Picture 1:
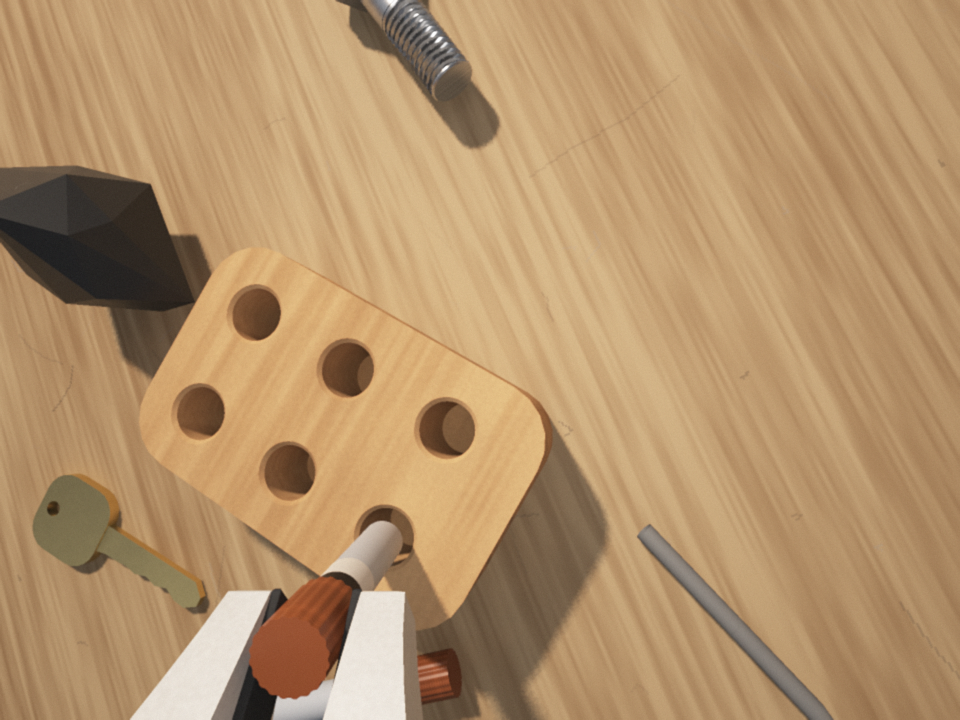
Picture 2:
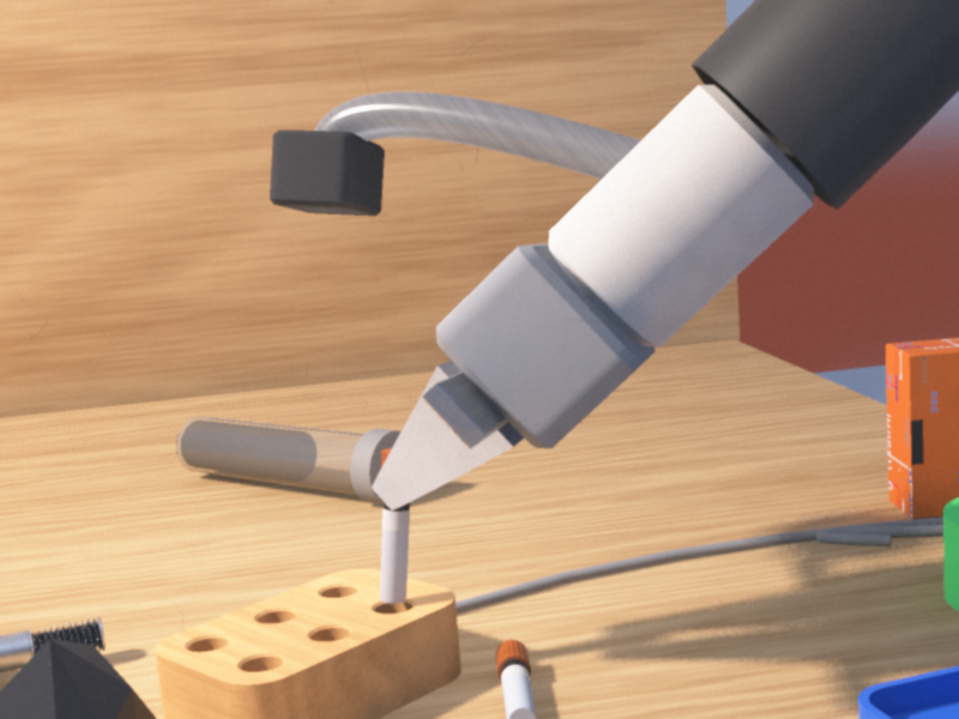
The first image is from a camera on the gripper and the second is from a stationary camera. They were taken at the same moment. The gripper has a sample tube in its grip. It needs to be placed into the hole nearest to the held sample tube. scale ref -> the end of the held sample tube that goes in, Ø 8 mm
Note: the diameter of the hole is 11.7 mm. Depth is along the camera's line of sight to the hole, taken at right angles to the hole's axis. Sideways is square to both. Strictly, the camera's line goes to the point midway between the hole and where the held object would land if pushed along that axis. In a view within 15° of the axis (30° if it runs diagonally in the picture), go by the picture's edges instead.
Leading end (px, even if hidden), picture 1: (383, 539)
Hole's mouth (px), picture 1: (384, 538)
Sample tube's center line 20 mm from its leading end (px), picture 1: (353, 577)
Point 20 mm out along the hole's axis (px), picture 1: (343, 562)
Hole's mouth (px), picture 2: (393, 605)
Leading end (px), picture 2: (393, 600)
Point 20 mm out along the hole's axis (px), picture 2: (387, 542)
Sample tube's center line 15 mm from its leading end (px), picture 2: (395, 551)
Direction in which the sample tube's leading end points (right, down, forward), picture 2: [-0.04, 0.99, 0.11]
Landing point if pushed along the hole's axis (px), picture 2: (393, 605)
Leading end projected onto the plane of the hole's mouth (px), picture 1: (386, 538)
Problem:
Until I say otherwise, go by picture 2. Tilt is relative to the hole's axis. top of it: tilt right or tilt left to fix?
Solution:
left
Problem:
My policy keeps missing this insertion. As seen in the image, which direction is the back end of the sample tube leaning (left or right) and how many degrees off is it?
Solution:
Right, 7 degrees
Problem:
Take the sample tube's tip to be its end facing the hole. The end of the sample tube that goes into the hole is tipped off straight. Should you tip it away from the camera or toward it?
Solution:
away
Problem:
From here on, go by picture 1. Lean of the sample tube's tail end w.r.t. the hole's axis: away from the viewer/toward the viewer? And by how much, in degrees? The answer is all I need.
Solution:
2 degrees toward
